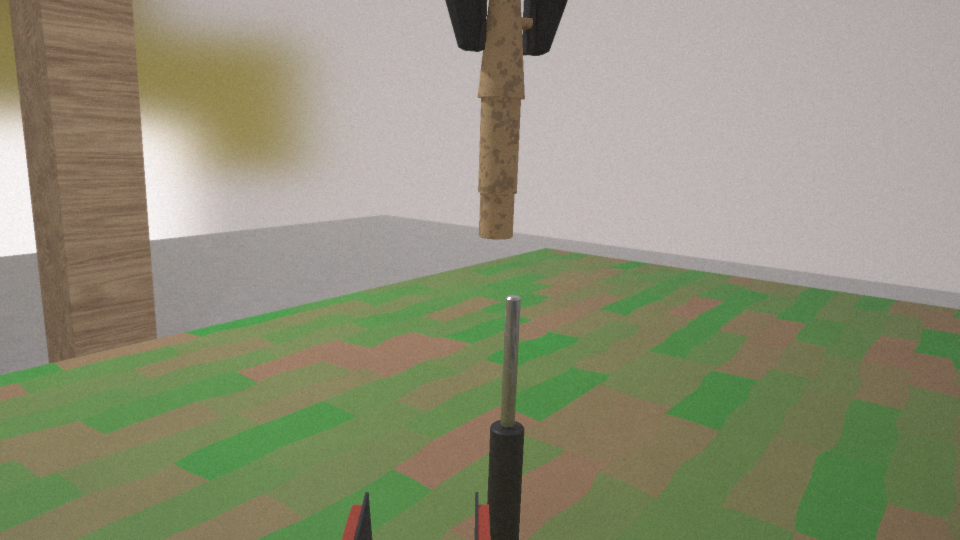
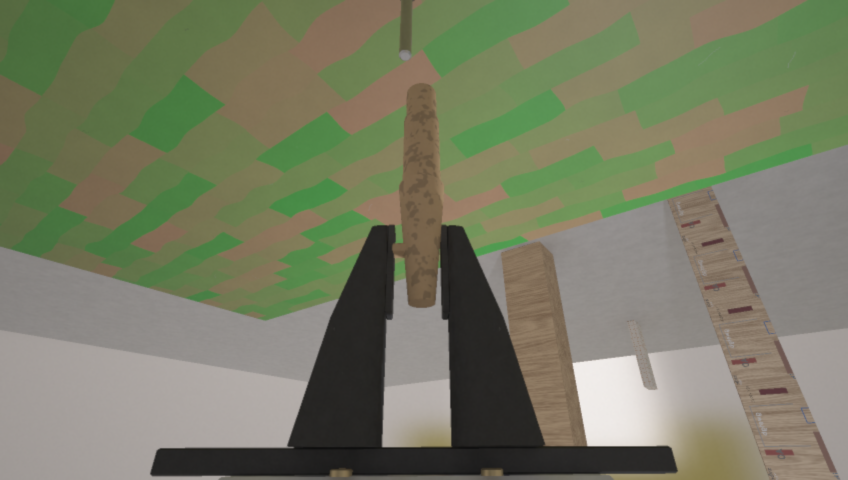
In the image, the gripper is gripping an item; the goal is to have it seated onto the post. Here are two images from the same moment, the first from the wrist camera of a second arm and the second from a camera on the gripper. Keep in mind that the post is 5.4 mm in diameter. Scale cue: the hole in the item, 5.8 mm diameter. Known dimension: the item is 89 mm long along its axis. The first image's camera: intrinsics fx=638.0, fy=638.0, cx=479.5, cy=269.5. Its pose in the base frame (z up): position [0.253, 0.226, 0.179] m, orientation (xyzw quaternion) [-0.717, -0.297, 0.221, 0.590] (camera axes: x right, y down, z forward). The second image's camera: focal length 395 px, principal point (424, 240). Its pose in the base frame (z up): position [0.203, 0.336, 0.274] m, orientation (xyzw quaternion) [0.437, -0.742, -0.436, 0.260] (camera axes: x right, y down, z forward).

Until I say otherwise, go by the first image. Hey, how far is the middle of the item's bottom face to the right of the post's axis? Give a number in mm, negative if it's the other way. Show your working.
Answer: Leading end at (495, 236), post at (513, 296)
Gap along the axis ≈ 21.3 mm
Pushed straight on, it lands at (493, 296)
Its miss has a component of 19.9 px to the left
Scale that way ≈ 2.81 px/mm
Offset = 19.9 / 2.81 = 7.1 mm
Final answer: -7.1

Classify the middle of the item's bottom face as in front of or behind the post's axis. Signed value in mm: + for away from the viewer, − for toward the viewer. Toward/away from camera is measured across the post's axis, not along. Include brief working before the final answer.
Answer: The first image: leading end at (495, 236), post at (513, 296)
The second image: leading end at (421, 94), post at (405, 56)
Let g be the gap along the axis, d the offset away from the first image's camera, and s the offset to the right in the first image
s ≈ -7.1 mm
In the first image it looks 20.4 mm out along the axis: 0.97 g + 0.24 d = 20.4
In the second image it looks 13.6 mm out along the axis: 0.59 g + 0.77 d - 0.23 s = 13.6
Solving: g = 21.2 mm, d = -0.7 mm
Final answer: -0.7
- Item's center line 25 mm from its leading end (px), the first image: (498, 164)
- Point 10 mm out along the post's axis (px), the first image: (514, 268)
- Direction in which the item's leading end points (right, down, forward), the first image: [-0.03, 0.98, 0.20]
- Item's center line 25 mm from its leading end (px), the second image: (421, 141)
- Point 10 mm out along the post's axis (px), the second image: (404, 72)
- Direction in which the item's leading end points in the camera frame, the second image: [0.00, -0.88, 0.48]
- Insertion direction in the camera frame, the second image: [0.00, -0.88, 0.48]
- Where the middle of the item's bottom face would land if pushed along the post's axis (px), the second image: (421, 60)
